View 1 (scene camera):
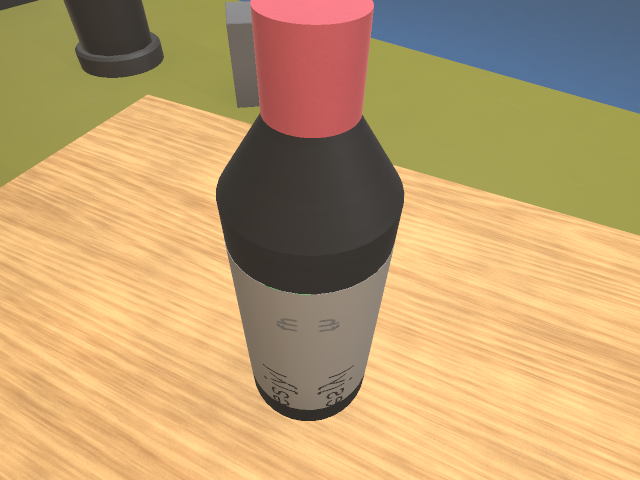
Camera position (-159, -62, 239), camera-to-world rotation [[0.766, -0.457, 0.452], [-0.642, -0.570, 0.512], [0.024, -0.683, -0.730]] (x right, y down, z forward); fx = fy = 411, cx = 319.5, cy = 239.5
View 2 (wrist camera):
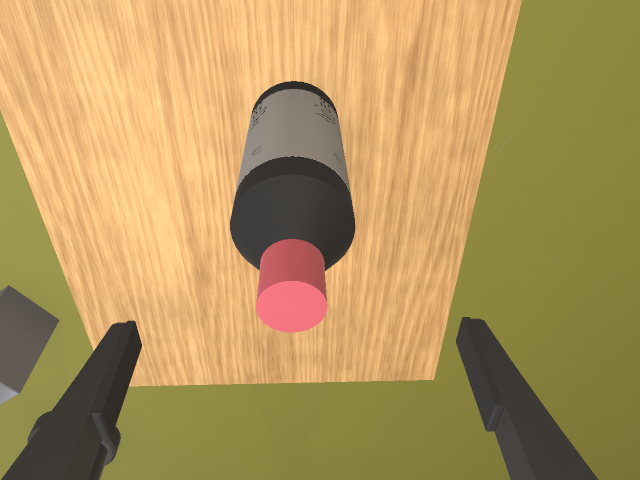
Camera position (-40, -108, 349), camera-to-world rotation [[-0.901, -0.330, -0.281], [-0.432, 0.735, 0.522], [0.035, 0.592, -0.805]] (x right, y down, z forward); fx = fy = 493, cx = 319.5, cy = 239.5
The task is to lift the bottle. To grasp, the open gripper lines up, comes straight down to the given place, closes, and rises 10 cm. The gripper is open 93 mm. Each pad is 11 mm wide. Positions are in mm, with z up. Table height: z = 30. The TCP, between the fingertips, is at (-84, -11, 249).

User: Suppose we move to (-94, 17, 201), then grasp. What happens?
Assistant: It's held firmly, and lifts cleanly.

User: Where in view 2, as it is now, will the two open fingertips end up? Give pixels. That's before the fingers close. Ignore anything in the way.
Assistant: (178, 295) and (408, 293)

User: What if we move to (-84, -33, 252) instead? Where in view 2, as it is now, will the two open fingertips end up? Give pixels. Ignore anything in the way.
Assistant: (156, 288) and (508, 285)

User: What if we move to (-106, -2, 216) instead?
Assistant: (216, 298) and (469, 295)

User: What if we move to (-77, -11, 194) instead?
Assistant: (158, 217) and (405, 217)

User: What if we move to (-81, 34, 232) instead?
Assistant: (112, 376) and (368, 373)
